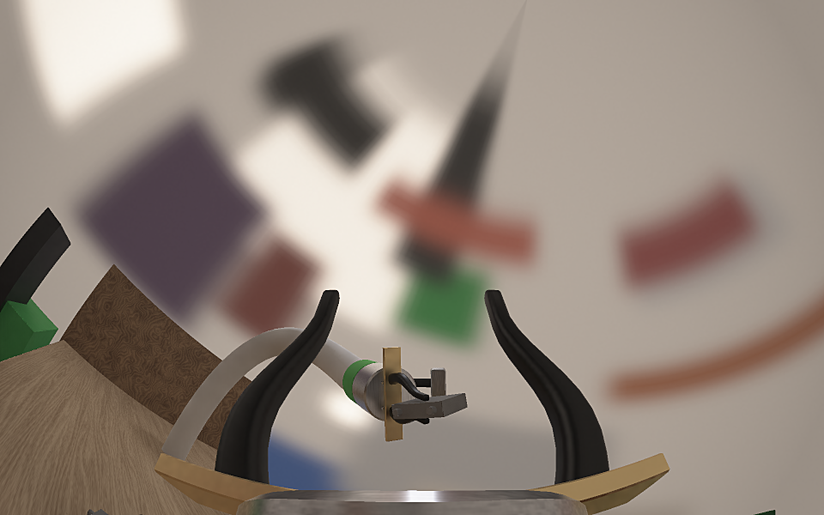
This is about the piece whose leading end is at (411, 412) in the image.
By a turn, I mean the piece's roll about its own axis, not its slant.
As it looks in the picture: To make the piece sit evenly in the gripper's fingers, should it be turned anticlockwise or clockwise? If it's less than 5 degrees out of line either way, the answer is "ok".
Clockwise
